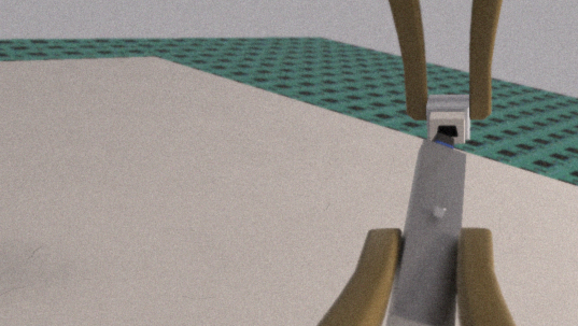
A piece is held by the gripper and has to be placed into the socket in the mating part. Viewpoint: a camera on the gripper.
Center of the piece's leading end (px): [443, 140]
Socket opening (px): [447, 131]
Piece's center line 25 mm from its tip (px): [437, 193]
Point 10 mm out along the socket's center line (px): [446, 141]
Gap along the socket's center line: 22.2 mm
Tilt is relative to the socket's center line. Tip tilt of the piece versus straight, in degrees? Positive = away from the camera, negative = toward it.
-12°
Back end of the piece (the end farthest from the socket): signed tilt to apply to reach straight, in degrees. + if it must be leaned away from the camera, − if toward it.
-12°
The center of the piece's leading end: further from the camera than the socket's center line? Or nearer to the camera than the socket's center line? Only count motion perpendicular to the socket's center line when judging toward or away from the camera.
Nearer
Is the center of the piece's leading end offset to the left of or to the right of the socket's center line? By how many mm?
0.6 mm left
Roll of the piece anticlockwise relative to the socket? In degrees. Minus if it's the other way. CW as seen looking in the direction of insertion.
-23
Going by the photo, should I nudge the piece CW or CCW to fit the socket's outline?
Nudge it 23° CCW.
